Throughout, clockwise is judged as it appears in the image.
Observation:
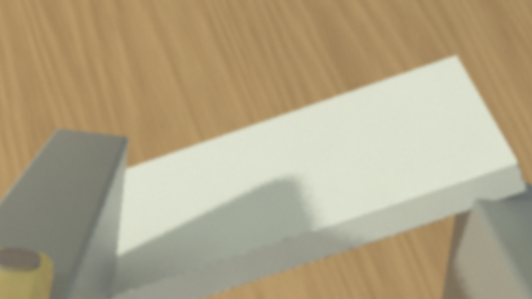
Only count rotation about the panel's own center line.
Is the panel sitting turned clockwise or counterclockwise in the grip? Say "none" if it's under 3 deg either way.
Counterclockwise
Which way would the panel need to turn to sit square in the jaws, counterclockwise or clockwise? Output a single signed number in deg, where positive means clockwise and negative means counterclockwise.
+27
